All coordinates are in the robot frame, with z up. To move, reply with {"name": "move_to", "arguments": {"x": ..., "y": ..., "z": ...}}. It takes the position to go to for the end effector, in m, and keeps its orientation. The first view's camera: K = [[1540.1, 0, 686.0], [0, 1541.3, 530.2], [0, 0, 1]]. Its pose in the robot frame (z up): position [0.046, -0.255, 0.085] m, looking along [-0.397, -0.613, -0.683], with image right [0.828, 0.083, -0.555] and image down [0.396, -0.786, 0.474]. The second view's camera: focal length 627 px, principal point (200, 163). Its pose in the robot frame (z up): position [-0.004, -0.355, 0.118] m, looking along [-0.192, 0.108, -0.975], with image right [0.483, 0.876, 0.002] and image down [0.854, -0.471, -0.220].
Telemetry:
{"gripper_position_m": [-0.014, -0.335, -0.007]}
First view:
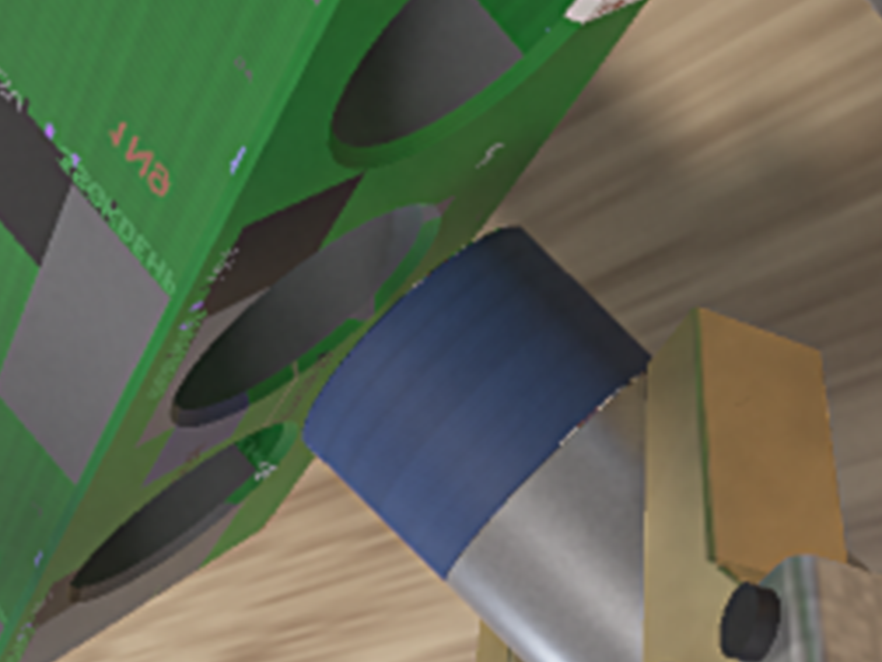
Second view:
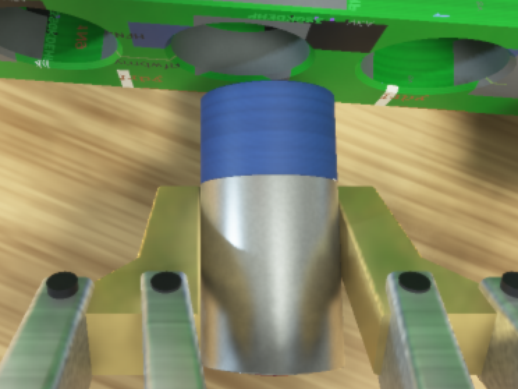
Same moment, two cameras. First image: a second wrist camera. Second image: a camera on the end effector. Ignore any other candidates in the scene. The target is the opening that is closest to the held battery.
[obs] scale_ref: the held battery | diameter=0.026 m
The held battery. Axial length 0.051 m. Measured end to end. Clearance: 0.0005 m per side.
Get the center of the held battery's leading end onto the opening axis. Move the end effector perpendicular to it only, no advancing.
{"name": "move_to", "arguments": {"x": -0.017, "y": -0.340, "z": -0.004}}
